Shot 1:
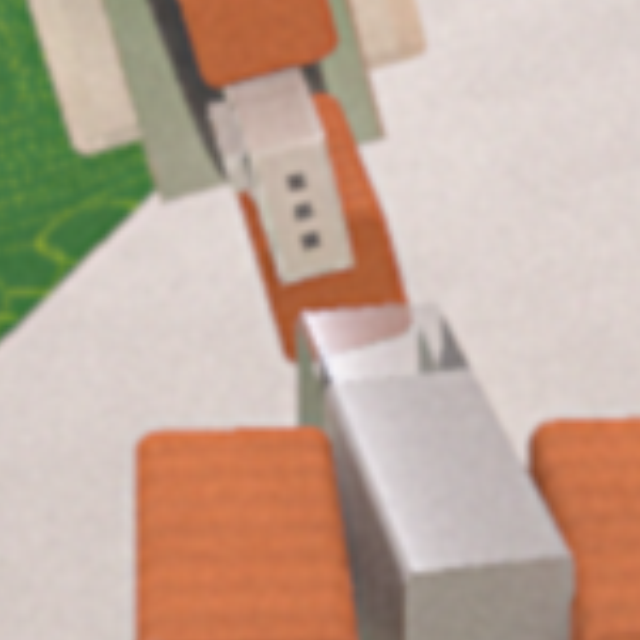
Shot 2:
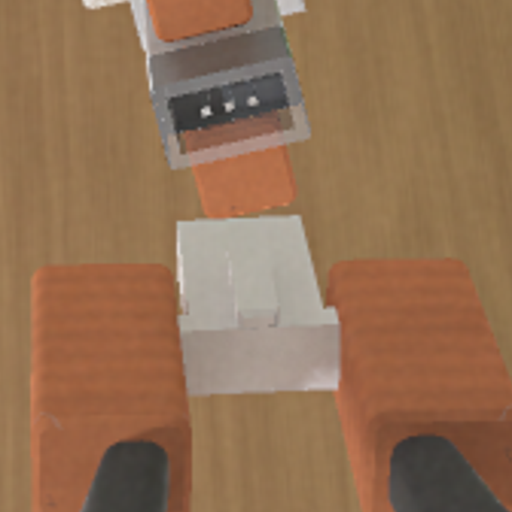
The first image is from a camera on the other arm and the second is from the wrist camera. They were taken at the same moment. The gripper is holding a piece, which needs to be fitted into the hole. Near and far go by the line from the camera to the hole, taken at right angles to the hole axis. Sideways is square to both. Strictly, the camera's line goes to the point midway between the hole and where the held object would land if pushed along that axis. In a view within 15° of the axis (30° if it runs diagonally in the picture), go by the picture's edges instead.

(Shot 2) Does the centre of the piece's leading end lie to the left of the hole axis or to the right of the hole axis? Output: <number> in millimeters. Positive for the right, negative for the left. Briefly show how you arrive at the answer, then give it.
Tip at (238, 243), hole at (230, 113)
Gap along the axis ≈ 21.2 mm
Pushed straight in, it lands at (218, 126)
Its miss has a component of 14.8 px to the left
Scale that way ≈ 12.03 px/mm
Offset = 14.8 / 12.03 = 1.2 mm
=> -1.2
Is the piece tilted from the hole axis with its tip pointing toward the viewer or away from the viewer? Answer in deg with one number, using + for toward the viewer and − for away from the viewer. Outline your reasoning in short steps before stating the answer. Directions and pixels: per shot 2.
If it were straight, the piece would be seen about 28° from end-on
It's seen about 30° from end-on
Its rear end leans 30 - 28 = 2° away from the viewer, so its tip points toward the viewer
=> 2
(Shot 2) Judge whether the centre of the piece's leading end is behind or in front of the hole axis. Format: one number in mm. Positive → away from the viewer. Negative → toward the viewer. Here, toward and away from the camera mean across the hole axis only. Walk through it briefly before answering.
Shot 2: tip at (238, 243), hole at (230, 113)
Shot 1: tip at (303, 211), hole at (368, 411)
Let g be the gap along the axis, d the offset away from shot 2's camera, and s the offset to the right in shot 2
s ≈ -1.2 mm
In shot 2 it looks 9.4 mm out along the axis: 0.41 g + 0.91 d + 0.01 s = 9.4
In shot 1 it looks 12.2 mm out along the axis: 0.54 g - 0.25 d - 0.8 s = 12.2
Solving: g = 21.2 mm, d = 0.8 mm
=> 0.8
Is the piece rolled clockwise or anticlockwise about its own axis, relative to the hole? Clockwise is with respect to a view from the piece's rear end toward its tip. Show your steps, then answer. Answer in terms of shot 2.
Across its tip, its midline runs from (176, 246) to (299, 240)
Matched to the hole, that would run from (178, 256) to (298, 229)
So it's rolled about 12° clockwise
=> Clockwise
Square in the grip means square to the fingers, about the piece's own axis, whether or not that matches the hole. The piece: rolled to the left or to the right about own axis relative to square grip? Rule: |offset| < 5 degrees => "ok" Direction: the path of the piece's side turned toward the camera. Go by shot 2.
ok
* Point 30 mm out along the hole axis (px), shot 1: (261, 170)
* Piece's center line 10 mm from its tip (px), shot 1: (279, 141)
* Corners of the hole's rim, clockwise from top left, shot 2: (166, 98), (281, 71), (295, 128), (181, 154)
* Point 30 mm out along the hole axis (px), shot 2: (264, 286)
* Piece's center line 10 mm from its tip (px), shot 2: (251, 316)
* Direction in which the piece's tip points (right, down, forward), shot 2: [-0.01, -0.35, 0.94]
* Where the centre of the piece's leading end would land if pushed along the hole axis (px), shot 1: (384, 387)
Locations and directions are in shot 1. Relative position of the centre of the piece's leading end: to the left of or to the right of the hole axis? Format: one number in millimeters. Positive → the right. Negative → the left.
1.3
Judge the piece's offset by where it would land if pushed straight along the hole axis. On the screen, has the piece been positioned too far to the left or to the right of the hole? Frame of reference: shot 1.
It has been positioned too far to the right.
